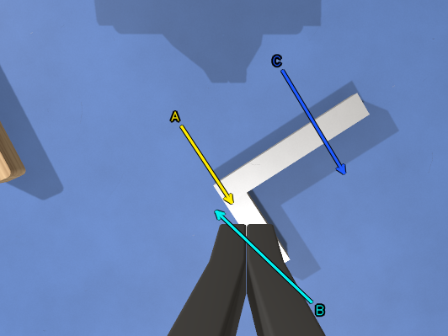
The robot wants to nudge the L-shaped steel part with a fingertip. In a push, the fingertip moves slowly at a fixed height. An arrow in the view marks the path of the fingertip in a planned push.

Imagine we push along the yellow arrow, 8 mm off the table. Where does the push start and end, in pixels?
From (181, 126) to (231, 202)

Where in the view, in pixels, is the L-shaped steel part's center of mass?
(278, 177)

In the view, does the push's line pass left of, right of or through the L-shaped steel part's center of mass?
Left of it

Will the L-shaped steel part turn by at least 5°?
Yes.
